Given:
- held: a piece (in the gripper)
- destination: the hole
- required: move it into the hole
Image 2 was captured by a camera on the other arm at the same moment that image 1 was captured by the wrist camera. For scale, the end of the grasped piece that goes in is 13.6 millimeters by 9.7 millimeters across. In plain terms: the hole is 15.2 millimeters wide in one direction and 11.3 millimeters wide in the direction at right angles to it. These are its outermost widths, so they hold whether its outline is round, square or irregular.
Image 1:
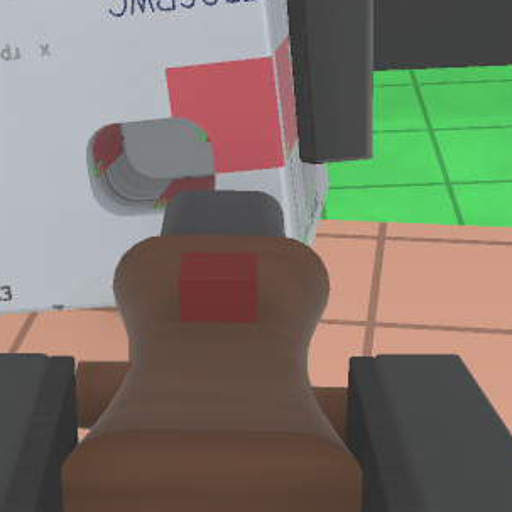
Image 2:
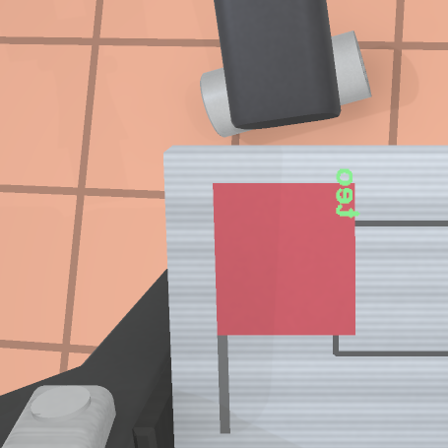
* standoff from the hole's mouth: 0.003 m
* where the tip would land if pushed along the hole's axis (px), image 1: x=227, y=222
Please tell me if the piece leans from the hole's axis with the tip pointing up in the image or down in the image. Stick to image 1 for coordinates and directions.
up
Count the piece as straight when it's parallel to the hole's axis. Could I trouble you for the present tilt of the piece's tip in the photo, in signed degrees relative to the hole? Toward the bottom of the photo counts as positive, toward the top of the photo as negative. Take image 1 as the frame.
-2°
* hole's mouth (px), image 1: x=150, y=167
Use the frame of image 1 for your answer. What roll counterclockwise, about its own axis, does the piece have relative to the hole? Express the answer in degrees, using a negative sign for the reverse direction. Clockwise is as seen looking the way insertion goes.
-8
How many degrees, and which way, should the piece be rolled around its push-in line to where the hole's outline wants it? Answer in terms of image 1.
8° counterclockwise.
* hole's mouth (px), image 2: x=349, y=145
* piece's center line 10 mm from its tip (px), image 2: x=277, y=43
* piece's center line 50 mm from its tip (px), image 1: x=214, y=437
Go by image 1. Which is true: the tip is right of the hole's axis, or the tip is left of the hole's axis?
right
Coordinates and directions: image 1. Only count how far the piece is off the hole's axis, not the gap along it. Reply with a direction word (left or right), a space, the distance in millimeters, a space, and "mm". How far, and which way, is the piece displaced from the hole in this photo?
right 9 mm
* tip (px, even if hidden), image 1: x=223, y=229
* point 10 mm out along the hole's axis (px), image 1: x=131, y=189
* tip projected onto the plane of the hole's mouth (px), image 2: x=288, y=145
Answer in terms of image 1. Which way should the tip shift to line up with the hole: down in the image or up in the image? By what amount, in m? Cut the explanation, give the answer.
up, 0.006 m
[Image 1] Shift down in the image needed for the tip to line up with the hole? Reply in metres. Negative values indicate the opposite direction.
-0.006
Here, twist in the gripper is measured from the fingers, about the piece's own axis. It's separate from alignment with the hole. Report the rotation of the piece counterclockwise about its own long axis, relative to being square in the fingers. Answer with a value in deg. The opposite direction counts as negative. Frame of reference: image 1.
0
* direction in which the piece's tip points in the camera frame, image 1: [0.02, -0.35, 0.94]
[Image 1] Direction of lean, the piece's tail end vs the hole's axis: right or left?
right
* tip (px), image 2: x=287, y=121
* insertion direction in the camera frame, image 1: [0.15, -0.32, 0.94]
